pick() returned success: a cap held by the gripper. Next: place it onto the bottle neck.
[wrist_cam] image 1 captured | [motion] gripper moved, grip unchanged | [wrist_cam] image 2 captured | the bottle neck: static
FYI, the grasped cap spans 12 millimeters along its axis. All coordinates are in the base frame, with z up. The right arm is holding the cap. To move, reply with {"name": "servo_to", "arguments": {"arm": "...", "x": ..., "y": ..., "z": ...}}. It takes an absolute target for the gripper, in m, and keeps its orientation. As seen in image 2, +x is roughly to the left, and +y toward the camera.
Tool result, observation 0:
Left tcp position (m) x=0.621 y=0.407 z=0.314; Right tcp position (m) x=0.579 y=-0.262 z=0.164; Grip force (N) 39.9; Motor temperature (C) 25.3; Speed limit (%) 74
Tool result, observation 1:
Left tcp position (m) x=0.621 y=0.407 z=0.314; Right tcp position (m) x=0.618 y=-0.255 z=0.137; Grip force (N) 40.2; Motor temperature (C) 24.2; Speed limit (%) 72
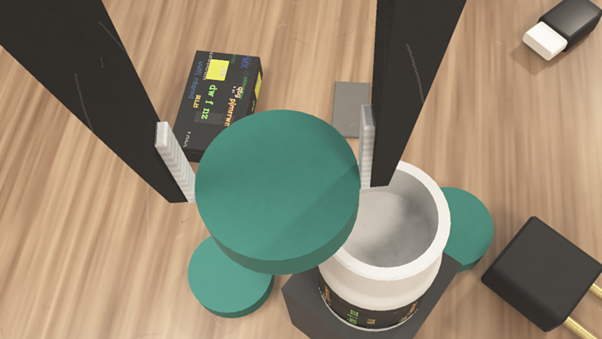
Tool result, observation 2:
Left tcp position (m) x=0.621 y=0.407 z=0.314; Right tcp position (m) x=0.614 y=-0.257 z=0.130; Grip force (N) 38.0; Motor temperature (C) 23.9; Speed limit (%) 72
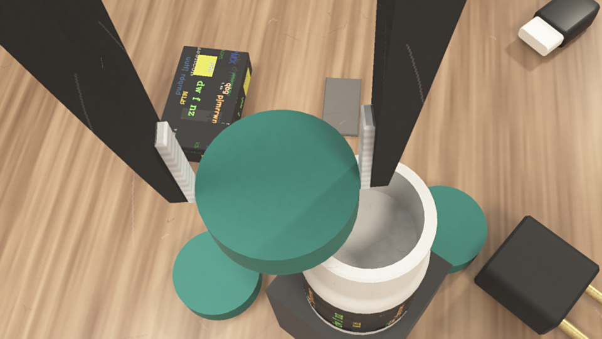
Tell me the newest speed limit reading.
72%
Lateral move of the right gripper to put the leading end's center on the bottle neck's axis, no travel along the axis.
{"name": "servo_to", "arguments": {"arm": "right", "x": 0.593, "y": -0.256, "z": 0.130}}
